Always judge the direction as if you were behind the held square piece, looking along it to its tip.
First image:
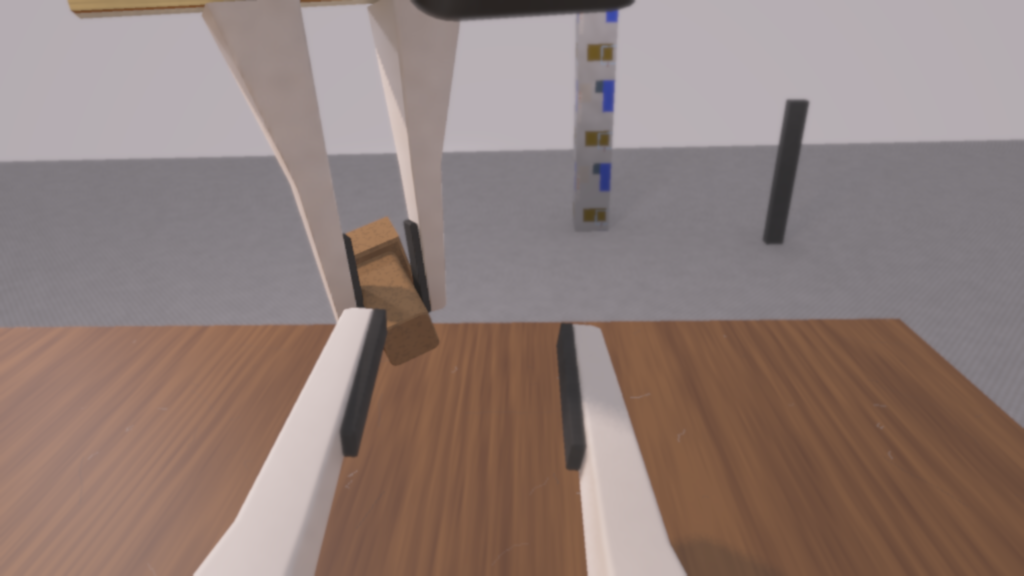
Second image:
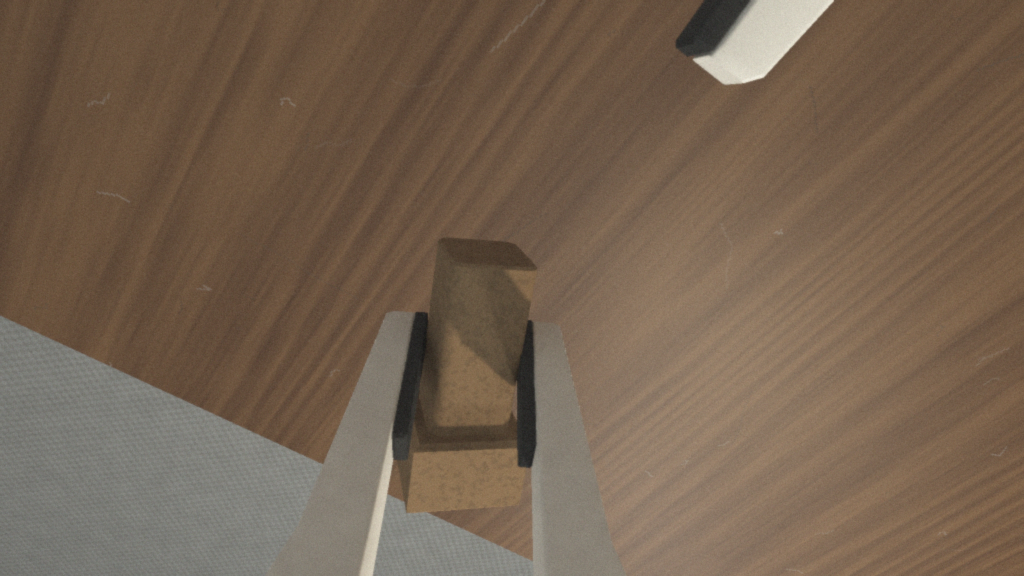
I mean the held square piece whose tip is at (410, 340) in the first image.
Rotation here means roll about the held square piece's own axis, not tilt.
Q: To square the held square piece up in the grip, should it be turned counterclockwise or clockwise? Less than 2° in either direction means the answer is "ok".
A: counterclockwise
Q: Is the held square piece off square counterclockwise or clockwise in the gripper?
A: clockwise
